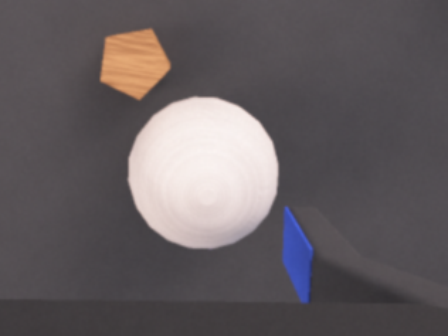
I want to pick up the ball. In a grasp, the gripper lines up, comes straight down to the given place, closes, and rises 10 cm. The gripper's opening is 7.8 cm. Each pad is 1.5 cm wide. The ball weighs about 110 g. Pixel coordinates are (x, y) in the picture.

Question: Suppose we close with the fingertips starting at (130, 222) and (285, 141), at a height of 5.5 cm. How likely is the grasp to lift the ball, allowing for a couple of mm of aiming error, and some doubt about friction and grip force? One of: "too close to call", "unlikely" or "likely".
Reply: too close to call
